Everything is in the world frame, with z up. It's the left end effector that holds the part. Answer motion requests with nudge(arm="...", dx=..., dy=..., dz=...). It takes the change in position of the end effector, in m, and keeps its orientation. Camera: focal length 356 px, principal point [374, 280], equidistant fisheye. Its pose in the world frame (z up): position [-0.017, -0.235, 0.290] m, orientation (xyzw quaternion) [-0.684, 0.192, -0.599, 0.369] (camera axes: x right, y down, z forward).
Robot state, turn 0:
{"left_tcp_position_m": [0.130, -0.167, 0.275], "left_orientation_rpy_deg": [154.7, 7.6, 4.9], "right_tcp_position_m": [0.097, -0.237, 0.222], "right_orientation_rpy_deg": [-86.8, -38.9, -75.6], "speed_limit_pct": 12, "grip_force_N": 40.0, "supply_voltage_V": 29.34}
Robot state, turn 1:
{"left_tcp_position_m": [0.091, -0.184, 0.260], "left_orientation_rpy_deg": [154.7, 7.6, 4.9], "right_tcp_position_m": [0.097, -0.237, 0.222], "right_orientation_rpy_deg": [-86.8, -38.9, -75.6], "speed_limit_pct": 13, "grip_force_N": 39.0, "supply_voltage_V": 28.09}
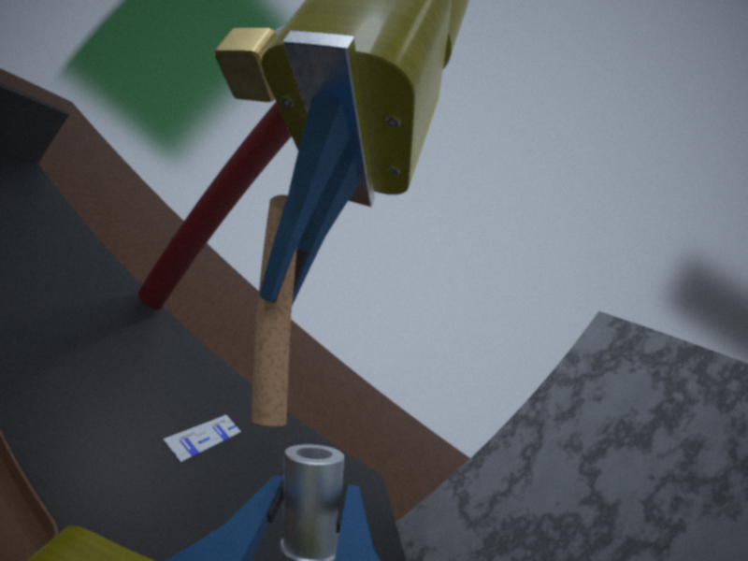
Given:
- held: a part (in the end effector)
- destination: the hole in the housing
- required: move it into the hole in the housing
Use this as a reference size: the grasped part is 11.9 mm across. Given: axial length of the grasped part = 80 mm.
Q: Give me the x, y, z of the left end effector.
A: [0.091, -0.184, 0.260]
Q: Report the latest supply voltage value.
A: 28.09 V
